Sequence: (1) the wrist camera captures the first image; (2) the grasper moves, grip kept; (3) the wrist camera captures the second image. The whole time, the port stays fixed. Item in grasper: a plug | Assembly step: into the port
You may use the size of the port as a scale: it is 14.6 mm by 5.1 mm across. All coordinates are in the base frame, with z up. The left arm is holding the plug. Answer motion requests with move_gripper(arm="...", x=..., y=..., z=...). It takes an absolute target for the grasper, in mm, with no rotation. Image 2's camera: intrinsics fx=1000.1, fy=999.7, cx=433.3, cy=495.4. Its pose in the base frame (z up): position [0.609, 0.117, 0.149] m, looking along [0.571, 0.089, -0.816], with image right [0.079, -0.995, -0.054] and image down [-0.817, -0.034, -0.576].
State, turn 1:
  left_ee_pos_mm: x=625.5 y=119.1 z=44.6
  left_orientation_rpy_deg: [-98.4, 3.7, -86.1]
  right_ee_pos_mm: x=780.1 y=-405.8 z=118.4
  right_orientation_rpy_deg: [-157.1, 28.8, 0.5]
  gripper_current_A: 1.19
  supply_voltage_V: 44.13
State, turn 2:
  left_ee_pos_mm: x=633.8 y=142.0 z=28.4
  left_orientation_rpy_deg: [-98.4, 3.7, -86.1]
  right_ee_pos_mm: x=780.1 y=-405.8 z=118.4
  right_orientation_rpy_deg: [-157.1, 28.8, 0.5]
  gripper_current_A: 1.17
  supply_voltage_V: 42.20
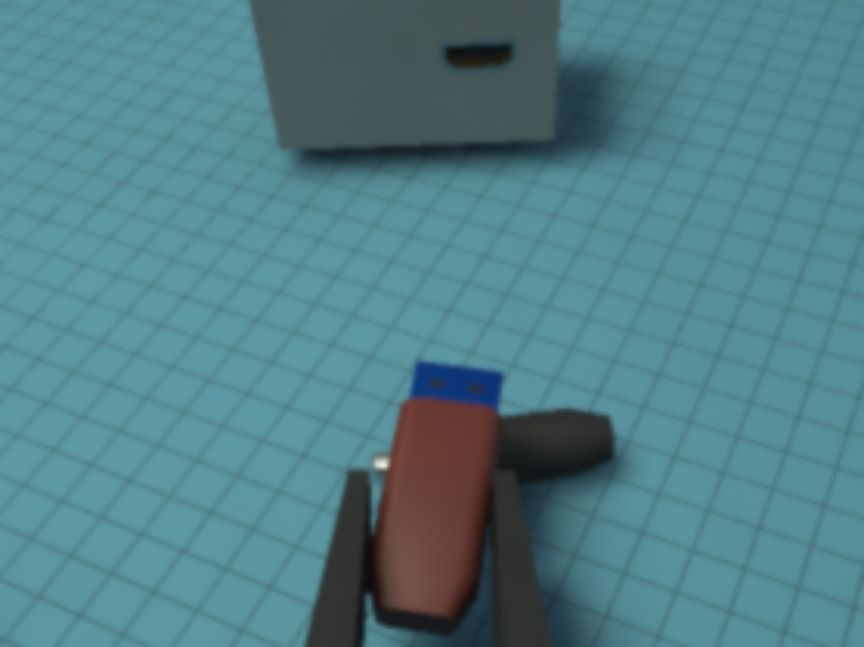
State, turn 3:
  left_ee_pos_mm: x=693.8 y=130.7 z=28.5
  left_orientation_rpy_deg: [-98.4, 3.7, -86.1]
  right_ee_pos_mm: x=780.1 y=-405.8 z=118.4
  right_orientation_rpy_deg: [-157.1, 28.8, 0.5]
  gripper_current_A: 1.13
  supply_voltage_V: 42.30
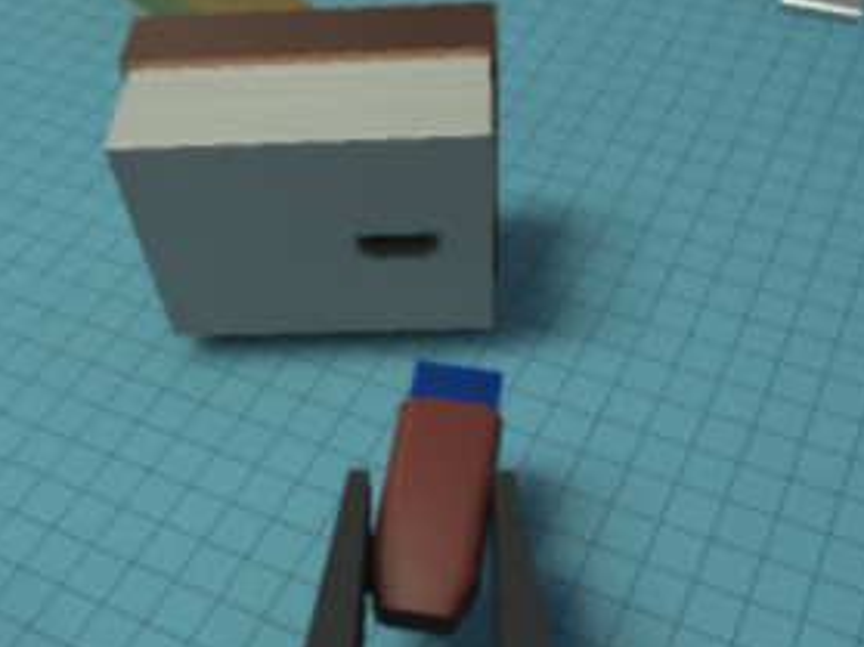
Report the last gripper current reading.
1.13 A
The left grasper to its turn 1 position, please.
move_gripper(arm="left", x=625.5, y=119.1, z=44.6)
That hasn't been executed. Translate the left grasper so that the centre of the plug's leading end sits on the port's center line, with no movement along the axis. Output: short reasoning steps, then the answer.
Now at x=693.8 y=130.7 z=28.5
Move by x=-0.7 y=11.2 z=-0.5
x: 693.8 - 0.7 = 693.1
y: 130.7 + 11.2 = 141.9
z: 28.5 - 0.5 = 28.0
Answer: move_gripper(arm="left", x=693.1, y=141.9, z=28.0)
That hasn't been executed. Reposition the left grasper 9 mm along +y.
move_gripper(arm="left", x=693.8, y=139.7, z=28.5)
